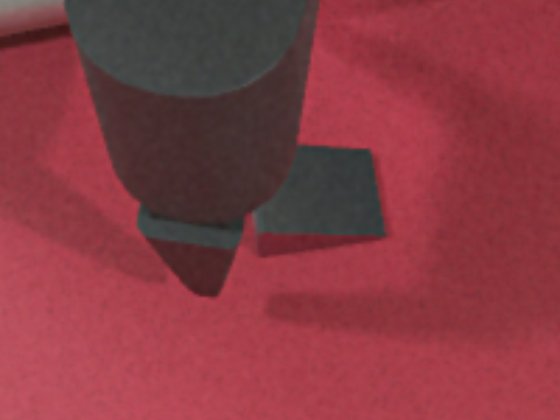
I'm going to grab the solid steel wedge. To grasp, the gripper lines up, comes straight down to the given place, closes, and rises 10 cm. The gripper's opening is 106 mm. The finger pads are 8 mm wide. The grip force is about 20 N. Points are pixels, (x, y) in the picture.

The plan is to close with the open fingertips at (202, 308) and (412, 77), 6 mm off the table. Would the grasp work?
No
